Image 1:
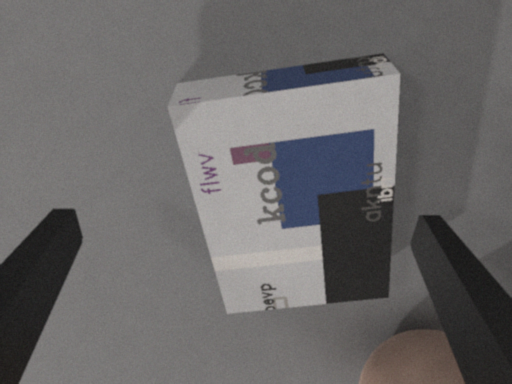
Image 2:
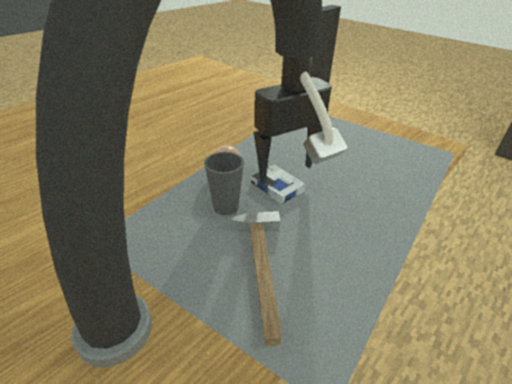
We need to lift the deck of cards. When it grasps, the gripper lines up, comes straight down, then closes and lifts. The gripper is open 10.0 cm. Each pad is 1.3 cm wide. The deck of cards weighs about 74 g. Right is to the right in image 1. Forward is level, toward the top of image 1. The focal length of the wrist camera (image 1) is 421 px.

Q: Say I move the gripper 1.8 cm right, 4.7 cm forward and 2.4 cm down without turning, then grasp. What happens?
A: It slips out as the fingers close.
